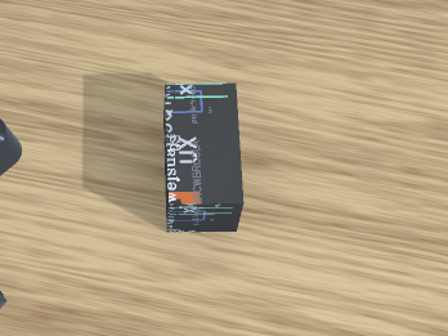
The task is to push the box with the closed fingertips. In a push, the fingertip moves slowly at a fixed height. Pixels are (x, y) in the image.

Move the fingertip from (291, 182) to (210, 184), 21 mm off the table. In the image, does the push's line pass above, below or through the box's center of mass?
Below it

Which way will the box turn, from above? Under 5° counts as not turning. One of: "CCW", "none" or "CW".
CW
